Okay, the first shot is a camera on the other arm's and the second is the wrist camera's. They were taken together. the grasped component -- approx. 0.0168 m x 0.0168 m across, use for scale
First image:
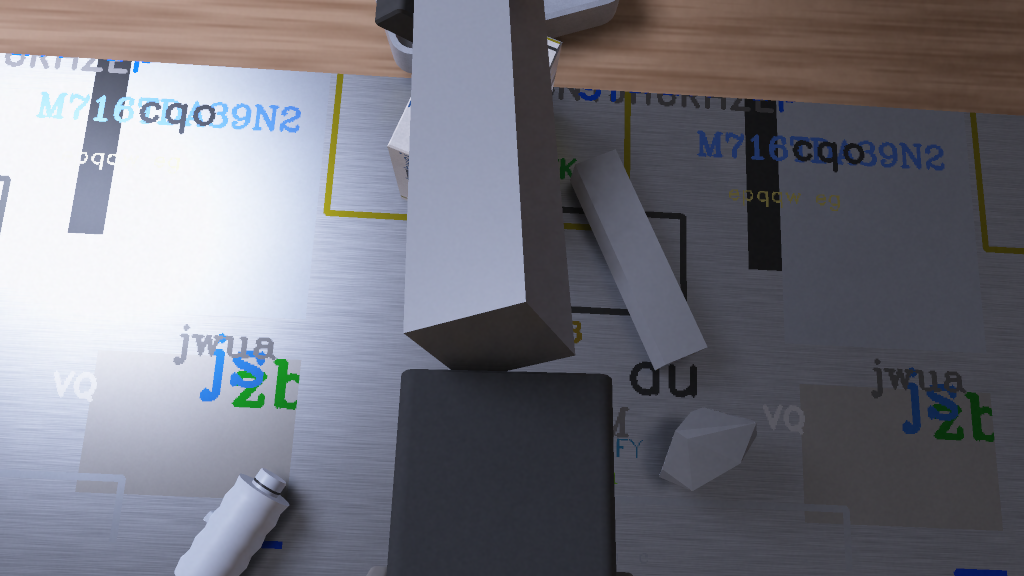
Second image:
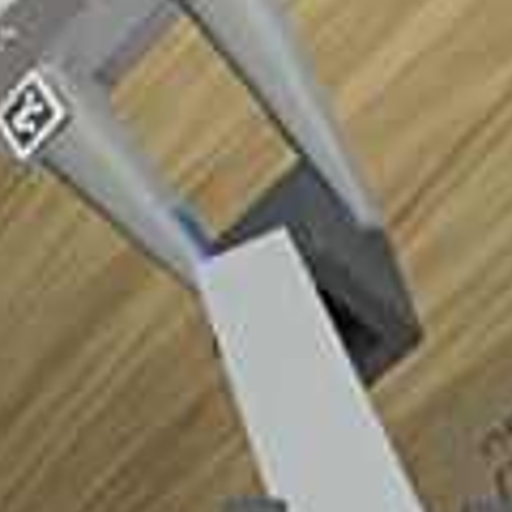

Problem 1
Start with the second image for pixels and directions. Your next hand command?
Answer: Swing the grasped component's rear end 9 degrees left and 6 degrees closer to the camera, pivoting on its tip. Twist it 25 degrees counterclockwise, as seen from its rear end. Shift the grasped component 9.7 mm right and 15.7 mm farther from the camera. Then push it straight in.
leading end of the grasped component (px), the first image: (492, 344)
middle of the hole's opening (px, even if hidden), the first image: (506, 394)
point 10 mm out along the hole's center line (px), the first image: (507, 331)
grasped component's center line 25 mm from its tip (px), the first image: (487, 191)
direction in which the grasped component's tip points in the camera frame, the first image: [0.04, 0.86, -0.51]
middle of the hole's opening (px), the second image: (319, 343)
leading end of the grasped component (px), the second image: (255, 283)
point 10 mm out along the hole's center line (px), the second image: (325, 373)
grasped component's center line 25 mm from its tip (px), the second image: (290, 369)
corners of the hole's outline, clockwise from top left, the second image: (253, 346), (320, 285), (385, 340), (319, 397)
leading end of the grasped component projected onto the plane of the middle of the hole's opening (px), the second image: (255, 277)
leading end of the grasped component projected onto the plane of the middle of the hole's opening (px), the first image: (491, 362)
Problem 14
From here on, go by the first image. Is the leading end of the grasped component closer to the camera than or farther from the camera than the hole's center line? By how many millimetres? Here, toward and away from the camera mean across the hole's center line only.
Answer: 18.3 mm closer
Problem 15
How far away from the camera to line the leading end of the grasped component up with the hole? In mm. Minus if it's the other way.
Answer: 18.3
